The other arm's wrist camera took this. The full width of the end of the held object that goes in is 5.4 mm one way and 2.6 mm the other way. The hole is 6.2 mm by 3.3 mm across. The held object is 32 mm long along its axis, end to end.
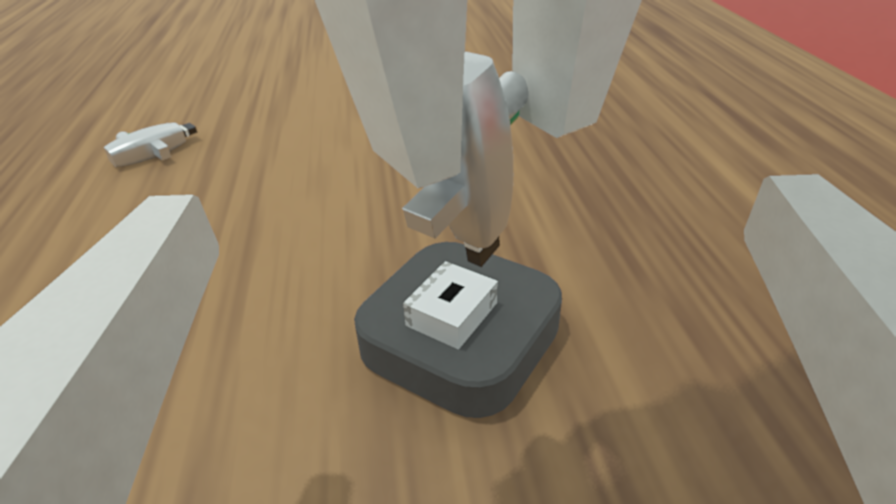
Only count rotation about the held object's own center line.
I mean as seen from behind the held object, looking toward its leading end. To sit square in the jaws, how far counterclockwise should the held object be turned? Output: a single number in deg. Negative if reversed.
-20
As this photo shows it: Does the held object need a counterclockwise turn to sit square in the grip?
No
